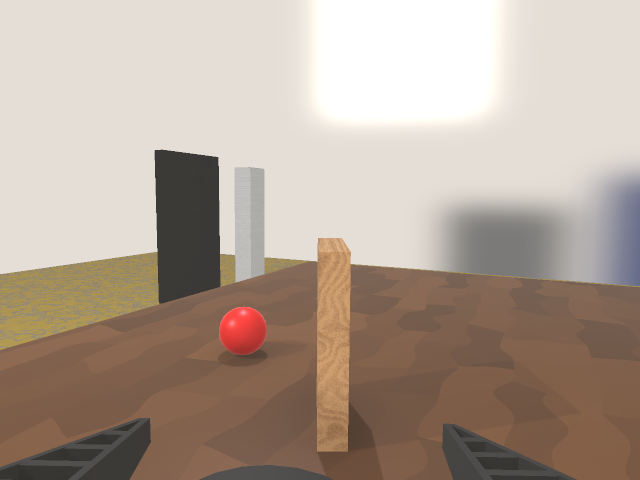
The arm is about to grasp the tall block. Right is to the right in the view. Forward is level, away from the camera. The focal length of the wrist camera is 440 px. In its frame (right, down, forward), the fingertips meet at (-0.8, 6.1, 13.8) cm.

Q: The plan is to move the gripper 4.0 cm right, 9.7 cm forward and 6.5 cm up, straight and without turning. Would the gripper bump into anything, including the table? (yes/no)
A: no

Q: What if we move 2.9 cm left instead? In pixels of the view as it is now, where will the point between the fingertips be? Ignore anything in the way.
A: (201, 432)

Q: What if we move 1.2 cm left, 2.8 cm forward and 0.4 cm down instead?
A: (266, 404)

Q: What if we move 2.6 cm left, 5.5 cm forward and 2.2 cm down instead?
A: (242, 414)

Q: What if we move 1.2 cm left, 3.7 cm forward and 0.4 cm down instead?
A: (270, 391)
